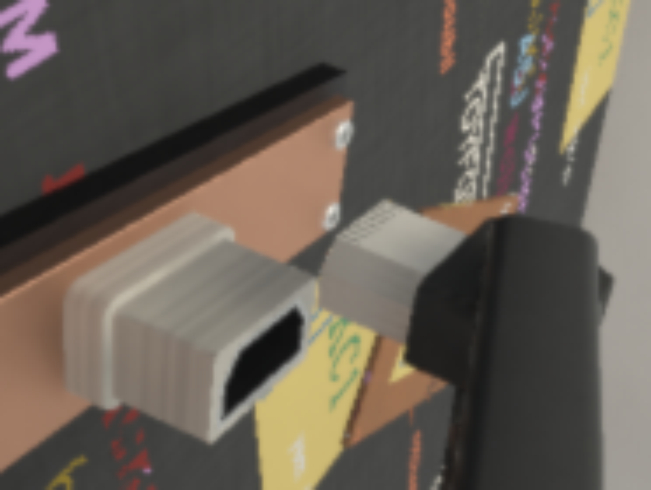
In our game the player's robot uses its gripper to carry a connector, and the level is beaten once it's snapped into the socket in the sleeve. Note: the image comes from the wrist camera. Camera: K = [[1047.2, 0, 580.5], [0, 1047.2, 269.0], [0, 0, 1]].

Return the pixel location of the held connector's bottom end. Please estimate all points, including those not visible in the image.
(355, 247)
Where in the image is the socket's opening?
(265, 356)
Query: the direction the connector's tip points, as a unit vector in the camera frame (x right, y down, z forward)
[-0.91, -0.37, 0.17]
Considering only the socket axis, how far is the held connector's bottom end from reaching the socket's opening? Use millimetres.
6.4 mm
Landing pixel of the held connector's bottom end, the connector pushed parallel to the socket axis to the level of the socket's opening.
(321, 233)
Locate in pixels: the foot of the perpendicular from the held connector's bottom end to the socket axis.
(299, 371)
